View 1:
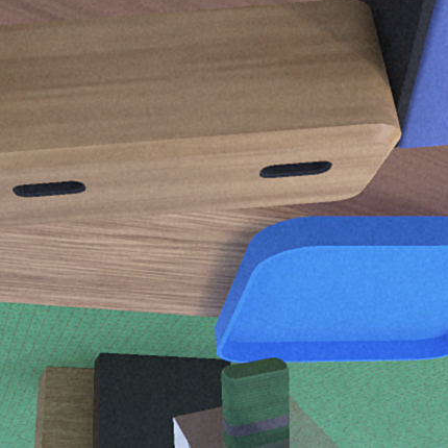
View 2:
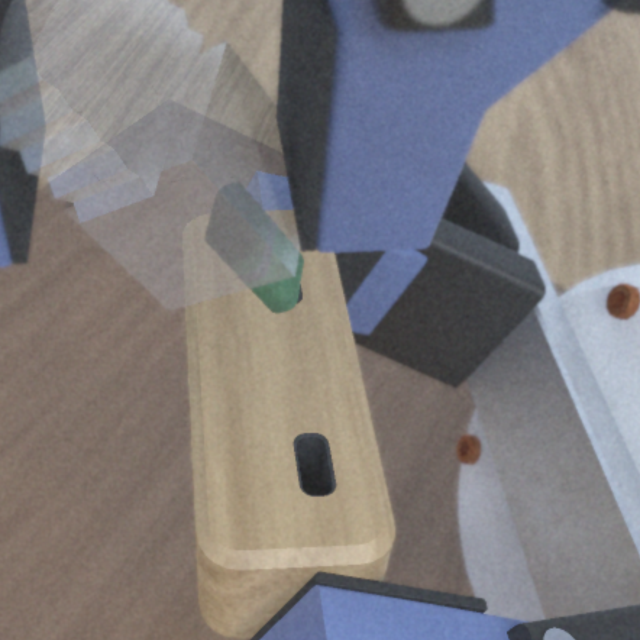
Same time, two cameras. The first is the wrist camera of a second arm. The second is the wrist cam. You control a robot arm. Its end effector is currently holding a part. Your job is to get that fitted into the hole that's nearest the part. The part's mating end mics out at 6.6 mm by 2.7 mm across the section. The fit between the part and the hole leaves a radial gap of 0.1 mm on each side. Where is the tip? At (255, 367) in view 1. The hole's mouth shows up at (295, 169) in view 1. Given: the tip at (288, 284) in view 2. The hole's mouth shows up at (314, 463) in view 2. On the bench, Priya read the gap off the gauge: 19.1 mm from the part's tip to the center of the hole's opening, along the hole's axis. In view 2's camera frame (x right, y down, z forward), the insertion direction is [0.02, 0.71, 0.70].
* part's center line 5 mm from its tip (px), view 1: (256, 414)
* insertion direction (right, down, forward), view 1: [-0.07, -0.91, 0.40]
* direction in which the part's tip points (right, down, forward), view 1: [-0.04, -0.98, -0.19]
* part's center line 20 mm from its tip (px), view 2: (154, 134)
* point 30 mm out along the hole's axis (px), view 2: (342, 241)
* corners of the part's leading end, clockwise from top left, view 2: (280, 260), (306, 253), (296, 310), (270, 317)
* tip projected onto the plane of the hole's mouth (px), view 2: (278, 413)
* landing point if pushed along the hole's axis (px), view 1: (232, 184)
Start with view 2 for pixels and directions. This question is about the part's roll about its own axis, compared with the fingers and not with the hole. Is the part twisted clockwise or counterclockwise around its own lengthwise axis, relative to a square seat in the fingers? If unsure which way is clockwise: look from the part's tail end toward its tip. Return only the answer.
clockwise
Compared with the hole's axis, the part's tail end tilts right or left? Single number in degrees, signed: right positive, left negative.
-34
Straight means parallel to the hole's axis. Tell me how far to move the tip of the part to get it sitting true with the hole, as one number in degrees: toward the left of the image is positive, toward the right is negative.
34°
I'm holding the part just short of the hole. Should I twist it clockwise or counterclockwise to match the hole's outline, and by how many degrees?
Counterclockwise, 17 degrees.
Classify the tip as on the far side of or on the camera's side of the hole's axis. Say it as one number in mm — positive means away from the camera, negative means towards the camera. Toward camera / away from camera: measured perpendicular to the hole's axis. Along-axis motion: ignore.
6
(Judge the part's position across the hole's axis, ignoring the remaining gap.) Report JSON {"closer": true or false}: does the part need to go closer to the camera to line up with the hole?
{"closer": true}
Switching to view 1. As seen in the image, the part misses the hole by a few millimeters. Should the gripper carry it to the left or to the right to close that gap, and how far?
To the right, 7 mm
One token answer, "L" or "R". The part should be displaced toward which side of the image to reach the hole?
R
